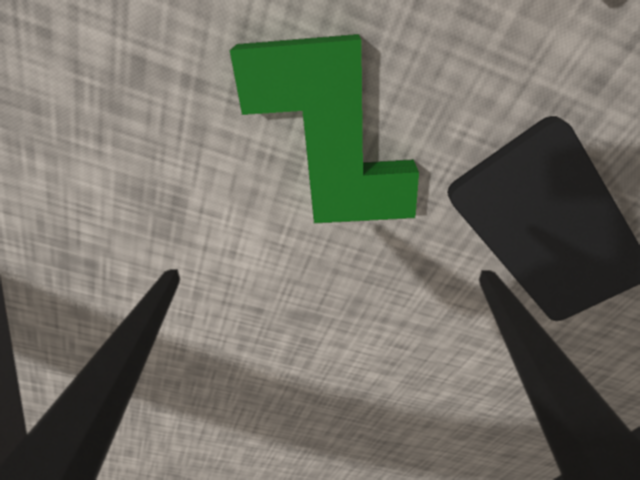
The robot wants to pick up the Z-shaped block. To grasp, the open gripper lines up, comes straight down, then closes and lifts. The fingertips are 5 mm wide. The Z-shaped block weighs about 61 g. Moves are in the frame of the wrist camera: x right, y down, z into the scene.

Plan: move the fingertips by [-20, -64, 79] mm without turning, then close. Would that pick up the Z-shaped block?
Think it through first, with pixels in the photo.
Open fingertips: [197, 129] and [372, 128]
Their height above the table: 13 mm
Way in: clear.
The fingers overlap it by 3 mm from their tips.
Width at the pads: 29 mm
Once gripped, the pads press on it about 10° from head-on.
Weight: about 61 g
Center of mass: [333, 138], 7 mm horizontally from the middle of where it's gripped
The pads can hold that.
Answer: Yes
